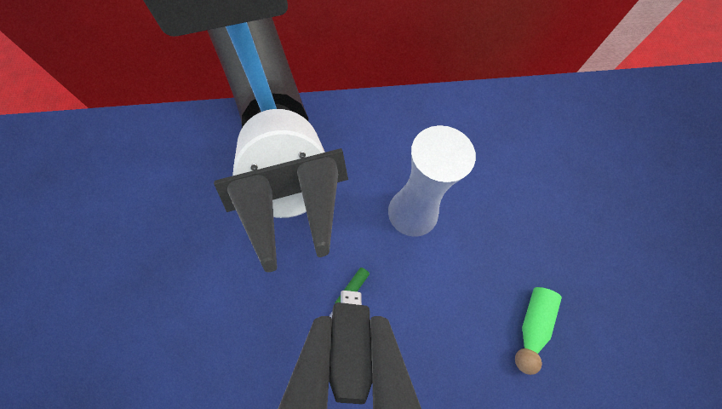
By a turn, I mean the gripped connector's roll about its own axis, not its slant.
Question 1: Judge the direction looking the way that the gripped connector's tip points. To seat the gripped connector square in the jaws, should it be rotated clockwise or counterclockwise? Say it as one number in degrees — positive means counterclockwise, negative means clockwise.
12
